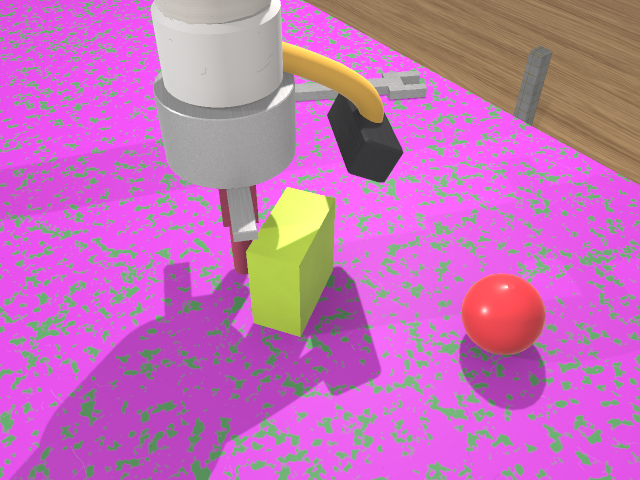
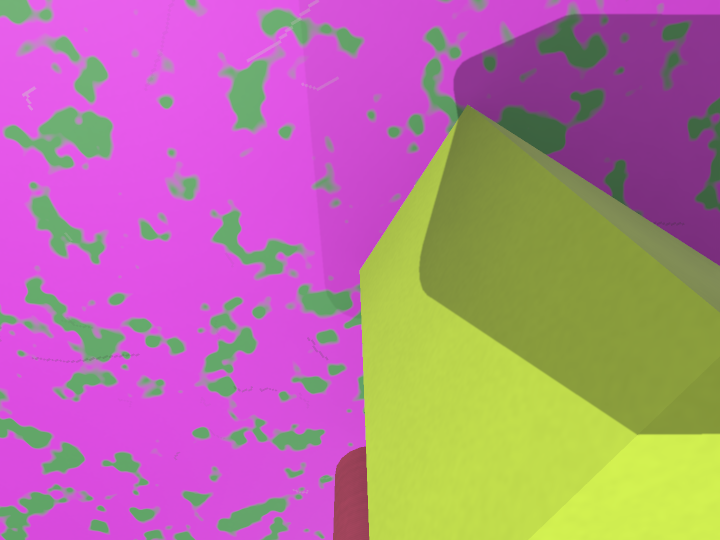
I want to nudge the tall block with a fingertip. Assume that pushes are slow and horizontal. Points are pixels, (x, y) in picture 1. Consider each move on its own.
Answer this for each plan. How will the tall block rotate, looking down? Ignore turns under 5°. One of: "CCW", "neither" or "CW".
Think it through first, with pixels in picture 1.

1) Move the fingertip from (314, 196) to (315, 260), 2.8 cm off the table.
Center of mass: (293, 261)
Looking along the push, its line passes 1.3 cm left of the center of mass.
Pushing on the left turns it clockwise.
Answer: CW

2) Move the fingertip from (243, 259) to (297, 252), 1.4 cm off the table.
Center of mass: (293, 261)
Looking along the push, its line passes 2.4 cm left of the center of mass.
Pushing on the left turns it clockwise.
Answer: CW
